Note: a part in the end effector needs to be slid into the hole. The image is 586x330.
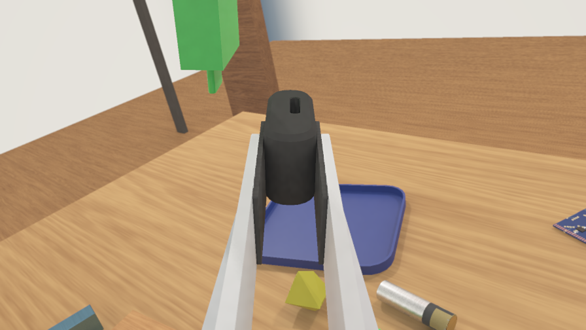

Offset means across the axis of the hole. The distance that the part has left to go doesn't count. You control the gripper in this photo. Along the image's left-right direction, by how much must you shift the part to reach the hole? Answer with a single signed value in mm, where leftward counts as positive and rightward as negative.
-25.8 mm
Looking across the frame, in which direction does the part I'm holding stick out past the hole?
To the left.
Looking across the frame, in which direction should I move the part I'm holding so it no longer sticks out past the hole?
To the right.
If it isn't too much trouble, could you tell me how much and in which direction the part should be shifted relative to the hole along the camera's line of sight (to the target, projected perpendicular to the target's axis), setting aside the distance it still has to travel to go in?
13.1 mm toward the camera
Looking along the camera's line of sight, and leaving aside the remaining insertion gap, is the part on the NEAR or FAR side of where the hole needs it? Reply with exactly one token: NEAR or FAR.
FAR
